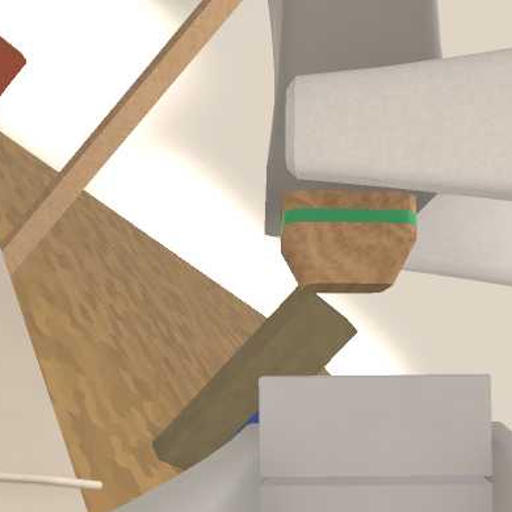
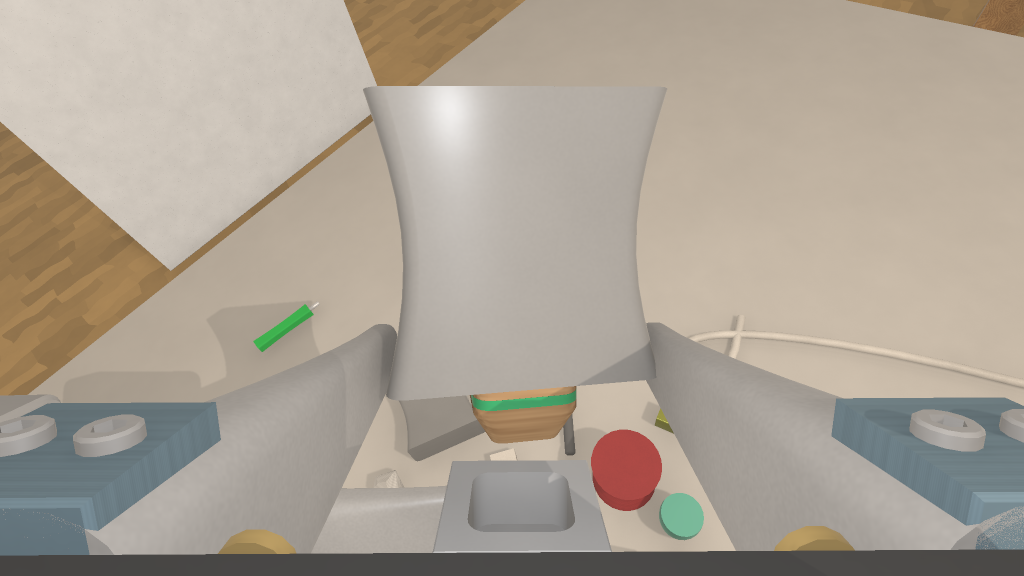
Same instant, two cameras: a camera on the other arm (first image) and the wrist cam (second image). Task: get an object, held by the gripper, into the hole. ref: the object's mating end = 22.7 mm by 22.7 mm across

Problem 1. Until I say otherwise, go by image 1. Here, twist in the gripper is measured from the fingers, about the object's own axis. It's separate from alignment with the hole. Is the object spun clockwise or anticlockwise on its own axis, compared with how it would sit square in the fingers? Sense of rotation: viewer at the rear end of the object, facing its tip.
Anticlockwise

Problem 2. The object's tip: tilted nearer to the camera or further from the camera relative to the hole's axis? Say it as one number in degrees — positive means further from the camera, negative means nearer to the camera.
1

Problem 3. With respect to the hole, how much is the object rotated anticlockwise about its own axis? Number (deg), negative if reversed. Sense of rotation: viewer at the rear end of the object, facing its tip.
9

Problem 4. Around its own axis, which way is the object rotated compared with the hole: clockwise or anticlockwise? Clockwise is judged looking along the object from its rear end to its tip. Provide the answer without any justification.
Anticlockwise
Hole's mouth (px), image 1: (373, 376)
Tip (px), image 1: (345, 288)
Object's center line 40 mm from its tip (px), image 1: (343, 65)
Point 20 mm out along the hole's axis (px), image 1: (371, 265)
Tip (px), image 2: (520, 426)
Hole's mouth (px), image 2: (520, 499)
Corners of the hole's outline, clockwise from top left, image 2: (473, 472), (566, 471), (577, 531), (465, 532)
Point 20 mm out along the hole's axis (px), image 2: (520, 418)
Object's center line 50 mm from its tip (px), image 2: (515, 210)
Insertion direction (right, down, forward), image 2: [0.01, 0.98, 0.19]
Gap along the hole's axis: 16 mm
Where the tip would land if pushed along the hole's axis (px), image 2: (520, 487)
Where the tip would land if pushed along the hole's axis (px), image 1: (346, 376)

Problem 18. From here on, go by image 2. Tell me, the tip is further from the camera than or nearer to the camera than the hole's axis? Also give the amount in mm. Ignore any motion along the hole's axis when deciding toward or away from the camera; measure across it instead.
Further, 5 mm
